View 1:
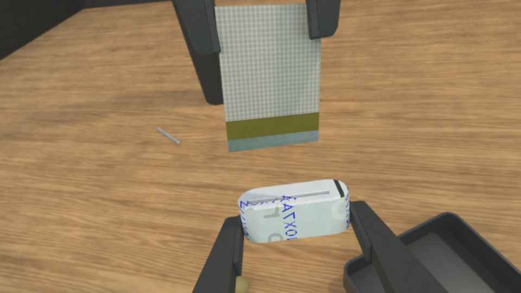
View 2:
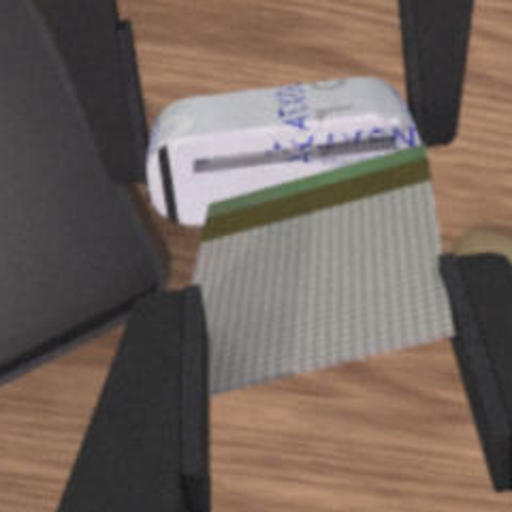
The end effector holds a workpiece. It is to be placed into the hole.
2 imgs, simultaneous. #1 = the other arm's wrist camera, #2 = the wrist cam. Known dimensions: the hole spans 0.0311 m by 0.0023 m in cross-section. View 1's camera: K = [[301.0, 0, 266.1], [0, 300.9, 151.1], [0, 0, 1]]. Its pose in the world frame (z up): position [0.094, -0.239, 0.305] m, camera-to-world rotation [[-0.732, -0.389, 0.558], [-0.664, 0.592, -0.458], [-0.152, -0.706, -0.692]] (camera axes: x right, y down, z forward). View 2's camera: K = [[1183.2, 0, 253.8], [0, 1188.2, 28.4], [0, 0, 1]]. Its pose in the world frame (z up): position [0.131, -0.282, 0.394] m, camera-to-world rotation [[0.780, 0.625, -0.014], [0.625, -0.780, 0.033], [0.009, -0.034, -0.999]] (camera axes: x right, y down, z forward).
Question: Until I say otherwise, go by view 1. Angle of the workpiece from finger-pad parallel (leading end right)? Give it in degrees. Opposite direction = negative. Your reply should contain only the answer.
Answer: -6
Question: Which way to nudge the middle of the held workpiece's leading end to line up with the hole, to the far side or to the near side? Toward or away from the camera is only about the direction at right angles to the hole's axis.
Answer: far side
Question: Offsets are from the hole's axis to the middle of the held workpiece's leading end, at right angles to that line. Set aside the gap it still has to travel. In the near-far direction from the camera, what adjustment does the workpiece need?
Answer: Move it farther from the camera.
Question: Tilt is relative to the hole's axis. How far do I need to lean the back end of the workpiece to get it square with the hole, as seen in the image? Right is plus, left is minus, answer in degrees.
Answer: -6°
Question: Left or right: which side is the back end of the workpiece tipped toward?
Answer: Right
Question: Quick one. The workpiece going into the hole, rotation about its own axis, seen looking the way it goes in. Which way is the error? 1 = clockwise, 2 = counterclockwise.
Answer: 2
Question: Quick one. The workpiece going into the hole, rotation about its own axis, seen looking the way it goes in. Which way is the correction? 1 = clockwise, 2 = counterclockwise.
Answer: 1
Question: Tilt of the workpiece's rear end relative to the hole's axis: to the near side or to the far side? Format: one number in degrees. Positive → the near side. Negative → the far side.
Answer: 0
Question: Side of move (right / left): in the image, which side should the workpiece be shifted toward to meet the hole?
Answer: Right
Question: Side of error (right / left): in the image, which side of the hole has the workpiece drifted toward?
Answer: Left
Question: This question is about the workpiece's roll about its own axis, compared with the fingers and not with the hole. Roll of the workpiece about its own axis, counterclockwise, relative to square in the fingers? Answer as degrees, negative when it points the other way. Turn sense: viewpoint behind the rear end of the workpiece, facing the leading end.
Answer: 12
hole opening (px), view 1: [287, 196]
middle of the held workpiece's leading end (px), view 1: [274, 146]
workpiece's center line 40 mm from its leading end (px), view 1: [270, 10]
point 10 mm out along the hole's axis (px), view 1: [284, 173]
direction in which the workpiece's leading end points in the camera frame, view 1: [0.04, 0.92, 0.39]
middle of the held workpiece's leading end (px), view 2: [316, 177]
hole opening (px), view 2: [294, 155]
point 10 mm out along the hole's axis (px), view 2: [298, 185]
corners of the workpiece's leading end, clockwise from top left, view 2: [210, 203], [423, 143], [425, 150], [212, 209]
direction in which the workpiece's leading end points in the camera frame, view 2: [0.07, -0.34, 0.94]
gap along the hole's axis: 24.8 mm
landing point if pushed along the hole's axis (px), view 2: [303, 103]
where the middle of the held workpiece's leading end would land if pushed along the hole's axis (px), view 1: [283, 210]
